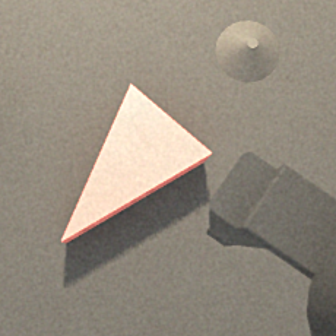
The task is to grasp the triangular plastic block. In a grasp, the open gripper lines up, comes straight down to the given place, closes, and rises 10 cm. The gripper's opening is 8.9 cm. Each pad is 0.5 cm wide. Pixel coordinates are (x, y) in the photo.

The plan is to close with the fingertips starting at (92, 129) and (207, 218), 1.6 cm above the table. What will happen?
It's held firmly, and lifts cleanly.
